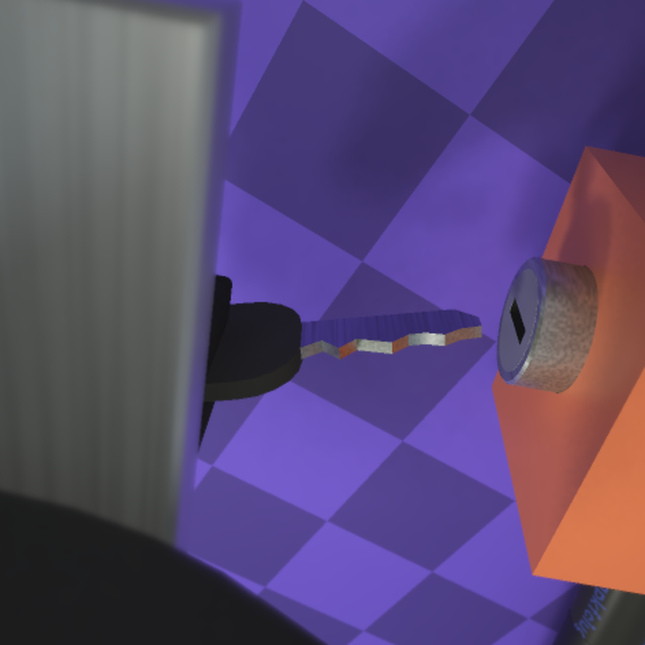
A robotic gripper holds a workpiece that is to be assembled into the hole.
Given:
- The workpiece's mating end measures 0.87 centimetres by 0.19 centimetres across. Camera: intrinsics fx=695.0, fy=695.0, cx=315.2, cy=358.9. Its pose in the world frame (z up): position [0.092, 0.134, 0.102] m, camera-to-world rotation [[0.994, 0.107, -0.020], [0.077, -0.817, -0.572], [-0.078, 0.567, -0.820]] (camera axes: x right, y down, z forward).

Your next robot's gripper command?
Swing the workpiece's rear end 15.3° toward the top of the picture and 4.4° toward the viewer, pivoting on its tip. Roll it 3.1° clockwise, as seen from its rear end. Shift the workpiece 2 mm toward the top of the picture and 2 mm toward the viewer. Then push it straight in.
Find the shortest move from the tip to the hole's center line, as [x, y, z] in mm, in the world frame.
[0.2, 2.7, 1.1]
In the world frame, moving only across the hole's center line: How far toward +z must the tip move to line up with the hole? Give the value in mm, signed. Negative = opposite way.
1
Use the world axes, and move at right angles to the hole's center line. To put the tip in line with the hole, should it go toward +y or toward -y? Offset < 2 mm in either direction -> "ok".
+y
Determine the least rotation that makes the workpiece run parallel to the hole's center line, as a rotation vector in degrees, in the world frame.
[0, -4, -15]
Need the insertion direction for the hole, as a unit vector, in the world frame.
[1.00, -0.09, 0.00]
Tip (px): (480, 327)
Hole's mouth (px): (517, 320)
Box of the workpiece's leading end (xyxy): [478, 317, 481, 337]
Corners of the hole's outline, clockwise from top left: (515, 296), (526, 330), (520, 345), (509, 311)
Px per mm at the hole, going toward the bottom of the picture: 7.2
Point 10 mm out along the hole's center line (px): (447, 307)
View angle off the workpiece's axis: 80.7°
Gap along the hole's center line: 4 mm
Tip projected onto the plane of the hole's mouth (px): (510, 332)
